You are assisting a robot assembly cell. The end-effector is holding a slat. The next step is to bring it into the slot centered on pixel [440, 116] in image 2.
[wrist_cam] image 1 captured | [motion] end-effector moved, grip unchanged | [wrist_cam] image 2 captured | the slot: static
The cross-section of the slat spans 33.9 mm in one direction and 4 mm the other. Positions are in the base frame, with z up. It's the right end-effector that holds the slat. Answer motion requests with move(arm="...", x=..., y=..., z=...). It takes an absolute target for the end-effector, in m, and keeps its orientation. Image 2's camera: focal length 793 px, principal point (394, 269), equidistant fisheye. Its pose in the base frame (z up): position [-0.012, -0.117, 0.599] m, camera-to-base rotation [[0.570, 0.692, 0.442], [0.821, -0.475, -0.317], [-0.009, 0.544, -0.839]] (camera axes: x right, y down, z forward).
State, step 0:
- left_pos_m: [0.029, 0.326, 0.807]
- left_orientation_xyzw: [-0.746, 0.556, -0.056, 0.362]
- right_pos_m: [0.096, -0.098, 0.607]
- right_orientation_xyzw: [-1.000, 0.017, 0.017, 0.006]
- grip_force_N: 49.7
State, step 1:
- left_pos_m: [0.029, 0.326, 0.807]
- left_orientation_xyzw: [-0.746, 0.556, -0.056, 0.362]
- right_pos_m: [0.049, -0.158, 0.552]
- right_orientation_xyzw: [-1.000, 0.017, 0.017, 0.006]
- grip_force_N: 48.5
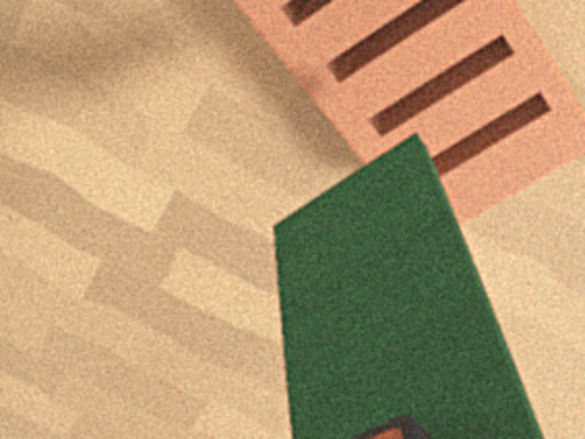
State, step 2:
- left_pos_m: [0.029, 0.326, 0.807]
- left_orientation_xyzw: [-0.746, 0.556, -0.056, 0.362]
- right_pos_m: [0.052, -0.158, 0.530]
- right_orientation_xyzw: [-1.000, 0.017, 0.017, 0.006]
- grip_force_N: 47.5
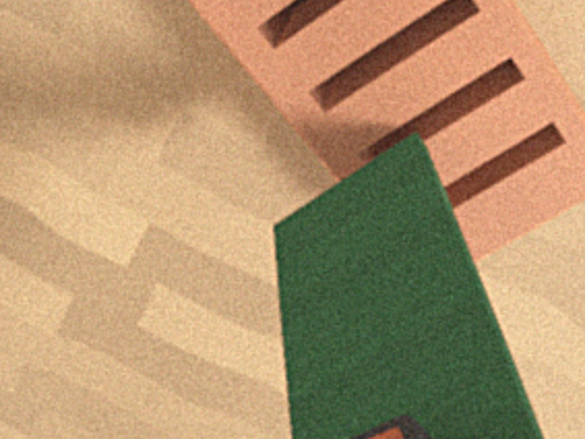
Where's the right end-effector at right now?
[0.052, -0.158, 0.530]
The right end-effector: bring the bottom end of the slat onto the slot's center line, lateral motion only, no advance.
move(arm="right", x=0.051, y=-0.136, z=0.530)
